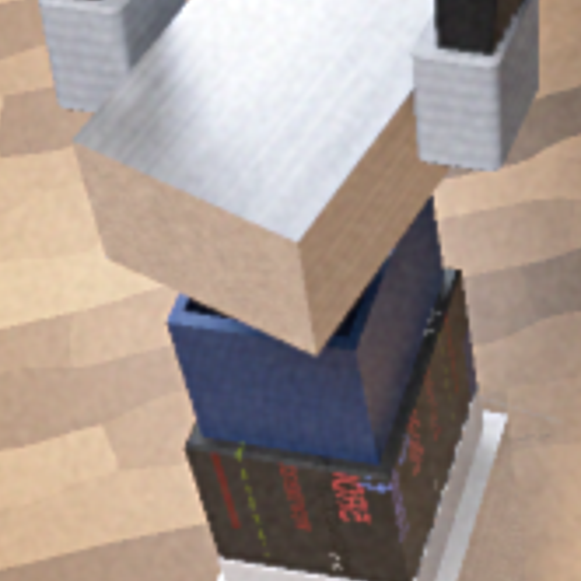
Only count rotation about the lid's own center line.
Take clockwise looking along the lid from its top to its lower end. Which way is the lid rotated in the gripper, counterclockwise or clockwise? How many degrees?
clockwise, 14.5 degrees

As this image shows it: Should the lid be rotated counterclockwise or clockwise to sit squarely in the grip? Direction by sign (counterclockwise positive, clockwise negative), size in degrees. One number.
14.5
